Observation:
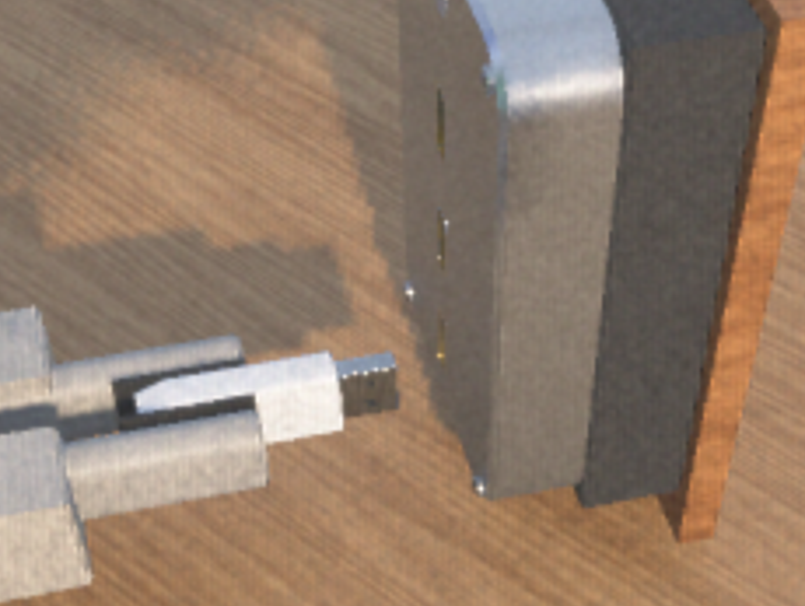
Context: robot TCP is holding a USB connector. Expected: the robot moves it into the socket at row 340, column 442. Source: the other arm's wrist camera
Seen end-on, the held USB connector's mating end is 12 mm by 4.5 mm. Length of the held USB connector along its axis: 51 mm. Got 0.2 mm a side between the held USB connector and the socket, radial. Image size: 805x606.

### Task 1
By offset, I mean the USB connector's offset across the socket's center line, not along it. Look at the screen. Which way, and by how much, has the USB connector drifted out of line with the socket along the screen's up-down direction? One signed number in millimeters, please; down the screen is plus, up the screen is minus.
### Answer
+6.2 mm
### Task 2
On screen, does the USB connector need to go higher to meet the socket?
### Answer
Yes
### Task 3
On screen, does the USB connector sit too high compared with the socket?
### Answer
No
